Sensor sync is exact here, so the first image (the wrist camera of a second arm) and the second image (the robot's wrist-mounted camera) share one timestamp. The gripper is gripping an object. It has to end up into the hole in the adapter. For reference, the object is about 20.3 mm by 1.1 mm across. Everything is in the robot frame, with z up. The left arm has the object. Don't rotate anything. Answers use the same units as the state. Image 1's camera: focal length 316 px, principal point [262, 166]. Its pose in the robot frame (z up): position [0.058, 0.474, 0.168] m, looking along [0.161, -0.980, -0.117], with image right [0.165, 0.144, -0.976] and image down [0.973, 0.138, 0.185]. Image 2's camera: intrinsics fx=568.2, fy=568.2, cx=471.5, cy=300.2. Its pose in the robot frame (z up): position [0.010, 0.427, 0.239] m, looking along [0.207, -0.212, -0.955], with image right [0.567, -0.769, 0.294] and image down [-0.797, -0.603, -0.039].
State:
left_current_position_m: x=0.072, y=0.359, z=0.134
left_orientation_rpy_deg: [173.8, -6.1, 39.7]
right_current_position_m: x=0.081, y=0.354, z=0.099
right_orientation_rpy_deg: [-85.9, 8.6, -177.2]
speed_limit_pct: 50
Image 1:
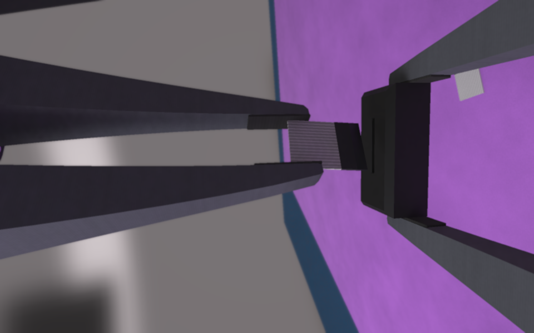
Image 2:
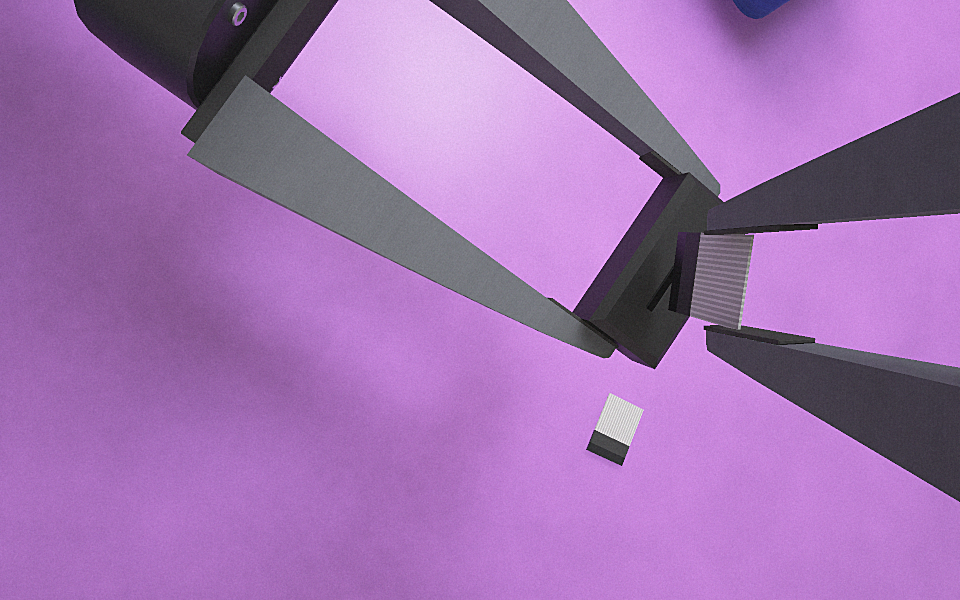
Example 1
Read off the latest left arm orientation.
[173.8, -6.1, 39.7]

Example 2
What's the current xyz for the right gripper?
x=0.081, y=0.354, z=0.099
